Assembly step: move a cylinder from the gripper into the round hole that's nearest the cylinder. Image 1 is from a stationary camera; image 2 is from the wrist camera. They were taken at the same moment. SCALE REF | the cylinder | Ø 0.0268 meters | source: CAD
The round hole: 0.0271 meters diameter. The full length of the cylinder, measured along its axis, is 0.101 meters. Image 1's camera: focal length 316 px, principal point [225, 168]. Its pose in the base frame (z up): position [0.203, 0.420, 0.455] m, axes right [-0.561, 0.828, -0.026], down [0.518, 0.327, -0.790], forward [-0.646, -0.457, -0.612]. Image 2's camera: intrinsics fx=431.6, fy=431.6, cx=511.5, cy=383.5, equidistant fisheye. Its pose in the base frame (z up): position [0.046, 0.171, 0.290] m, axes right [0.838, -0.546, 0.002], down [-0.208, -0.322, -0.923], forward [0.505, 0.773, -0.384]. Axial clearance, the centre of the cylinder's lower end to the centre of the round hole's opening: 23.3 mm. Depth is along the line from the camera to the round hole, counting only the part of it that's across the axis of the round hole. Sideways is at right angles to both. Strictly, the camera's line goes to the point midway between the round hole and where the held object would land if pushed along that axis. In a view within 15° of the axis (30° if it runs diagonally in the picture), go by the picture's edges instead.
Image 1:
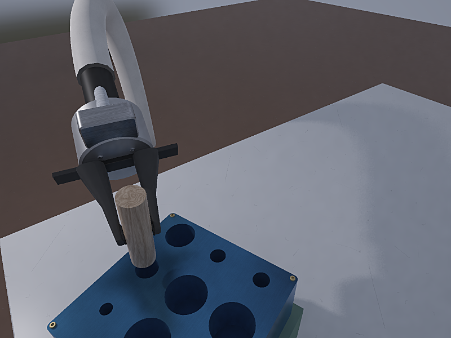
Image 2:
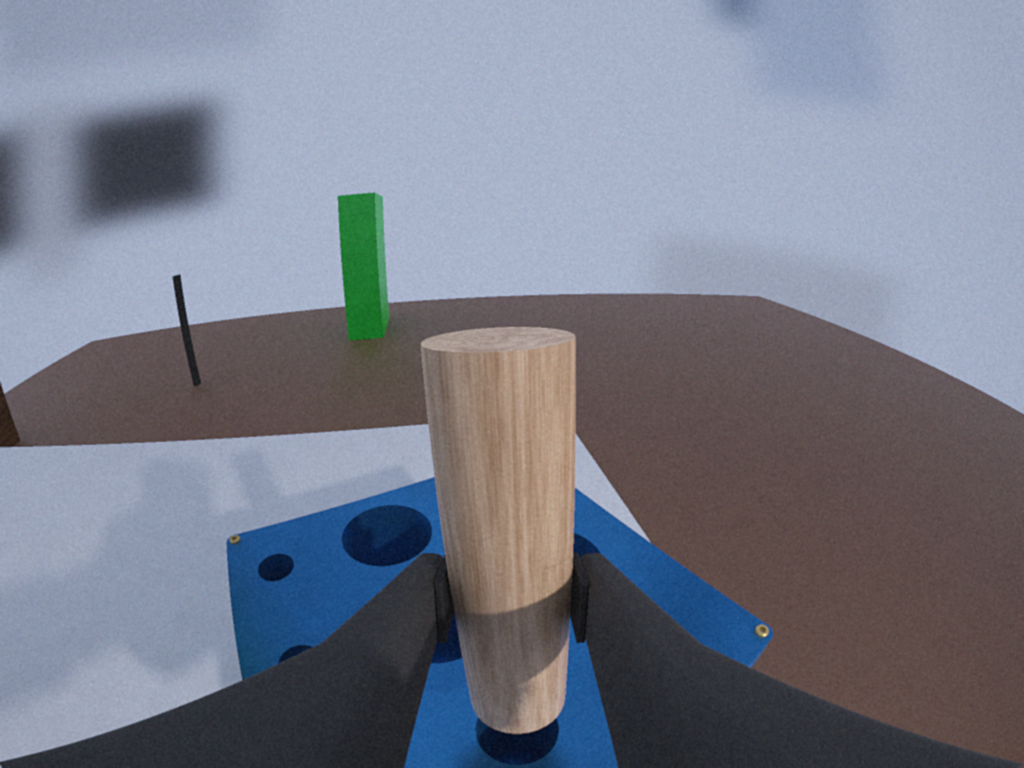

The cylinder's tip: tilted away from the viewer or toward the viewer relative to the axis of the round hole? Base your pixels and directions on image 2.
Toward
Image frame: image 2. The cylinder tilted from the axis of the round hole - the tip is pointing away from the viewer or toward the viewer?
Toward
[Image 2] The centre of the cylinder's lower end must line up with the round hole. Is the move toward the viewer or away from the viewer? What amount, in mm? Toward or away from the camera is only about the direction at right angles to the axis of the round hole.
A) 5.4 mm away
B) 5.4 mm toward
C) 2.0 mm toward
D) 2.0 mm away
C
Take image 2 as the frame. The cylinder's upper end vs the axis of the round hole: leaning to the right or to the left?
Left
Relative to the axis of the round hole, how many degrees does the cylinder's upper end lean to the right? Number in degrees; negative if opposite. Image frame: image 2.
-3
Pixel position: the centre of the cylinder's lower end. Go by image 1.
[143, 256]
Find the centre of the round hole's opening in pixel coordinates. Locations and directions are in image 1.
[147, 268]
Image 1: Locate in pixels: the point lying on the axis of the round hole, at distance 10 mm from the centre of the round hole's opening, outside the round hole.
[145, 262]
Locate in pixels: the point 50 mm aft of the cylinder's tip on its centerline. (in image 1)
[137, 230]
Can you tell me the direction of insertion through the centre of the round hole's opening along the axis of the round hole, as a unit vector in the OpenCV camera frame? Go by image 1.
[0.03, 0.79, 0.61]
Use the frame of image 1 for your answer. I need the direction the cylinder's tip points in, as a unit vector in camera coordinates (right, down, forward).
[-0.06, 0.72, 0.69]
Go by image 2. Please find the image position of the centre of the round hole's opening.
[517, 729]
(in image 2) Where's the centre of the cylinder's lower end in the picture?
[517, 695]
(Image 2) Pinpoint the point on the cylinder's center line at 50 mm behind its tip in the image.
[510, 570]
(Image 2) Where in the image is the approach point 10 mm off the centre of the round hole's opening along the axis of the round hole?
[517, 718]
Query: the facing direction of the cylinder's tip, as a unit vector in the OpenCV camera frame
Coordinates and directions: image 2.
[0.04, 0.96, 0.26]
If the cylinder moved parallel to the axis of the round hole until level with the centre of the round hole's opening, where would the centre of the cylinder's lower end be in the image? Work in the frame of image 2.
[517, 724]
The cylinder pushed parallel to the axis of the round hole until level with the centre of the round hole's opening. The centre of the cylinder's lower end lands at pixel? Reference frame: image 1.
[147, 269]
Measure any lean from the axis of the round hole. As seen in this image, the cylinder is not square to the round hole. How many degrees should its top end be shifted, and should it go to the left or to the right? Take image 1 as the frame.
2 degrees, to the left
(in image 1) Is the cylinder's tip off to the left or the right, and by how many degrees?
The left, 2°
